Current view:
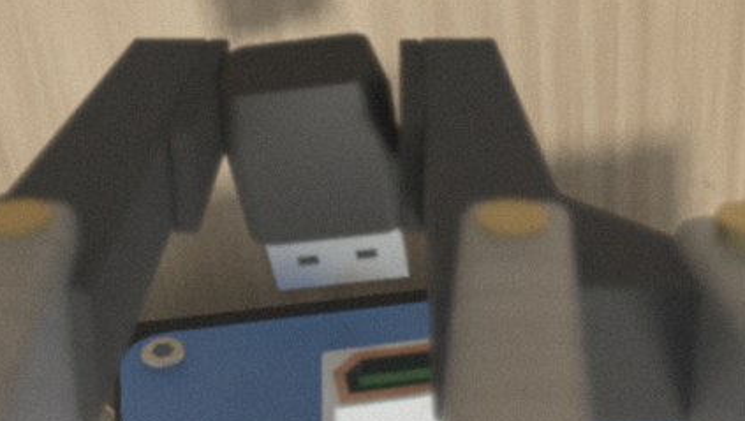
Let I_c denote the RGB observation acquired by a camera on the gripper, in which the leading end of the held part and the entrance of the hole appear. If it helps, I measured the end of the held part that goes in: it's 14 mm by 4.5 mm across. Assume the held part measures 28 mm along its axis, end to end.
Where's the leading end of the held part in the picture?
(344, 269)

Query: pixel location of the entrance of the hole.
(411, 369)

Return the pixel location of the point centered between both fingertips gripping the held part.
(315, 83)

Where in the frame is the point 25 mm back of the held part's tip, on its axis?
(302, 90)

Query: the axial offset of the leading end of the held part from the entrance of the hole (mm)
10 mm

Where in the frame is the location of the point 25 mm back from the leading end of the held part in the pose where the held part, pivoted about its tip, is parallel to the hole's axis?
(346, 64)

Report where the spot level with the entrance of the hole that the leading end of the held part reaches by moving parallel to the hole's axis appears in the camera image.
(343, 339)

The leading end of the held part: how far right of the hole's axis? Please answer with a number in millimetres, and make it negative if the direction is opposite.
-8

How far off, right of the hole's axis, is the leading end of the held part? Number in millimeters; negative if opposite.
-8

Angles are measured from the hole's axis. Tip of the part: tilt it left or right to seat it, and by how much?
Left by 9°

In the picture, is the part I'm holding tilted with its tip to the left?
No

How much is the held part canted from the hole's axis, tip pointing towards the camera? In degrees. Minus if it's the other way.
-10

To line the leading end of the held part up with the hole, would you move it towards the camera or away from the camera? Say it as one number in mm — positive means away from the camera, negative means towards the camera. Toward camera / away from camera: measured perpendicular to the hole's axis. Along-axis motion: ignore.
-5

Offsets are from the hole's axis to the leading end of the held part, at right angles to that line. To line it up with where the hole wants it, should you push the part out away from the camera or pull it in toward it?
Pull in

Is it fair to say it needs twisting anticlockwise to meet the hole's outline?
Yes

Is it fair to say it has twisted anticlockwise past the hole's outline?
No
